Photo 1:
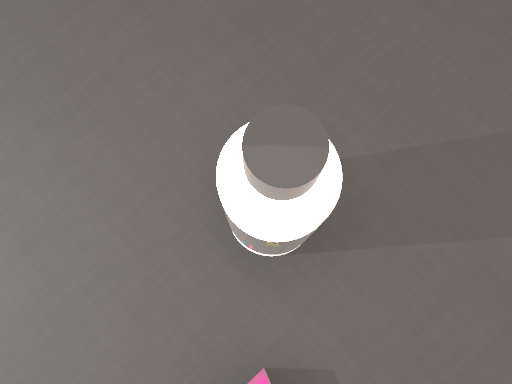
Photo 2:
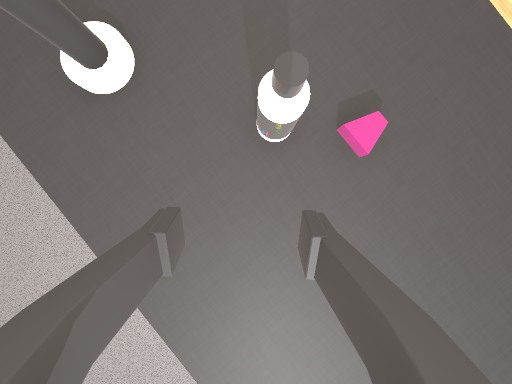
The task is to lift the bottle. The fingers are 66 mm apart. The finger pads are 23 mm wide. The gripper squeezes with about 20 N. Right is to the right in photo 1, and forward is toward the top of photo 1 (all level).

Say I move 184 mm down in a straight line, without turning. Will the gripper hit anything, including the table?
No
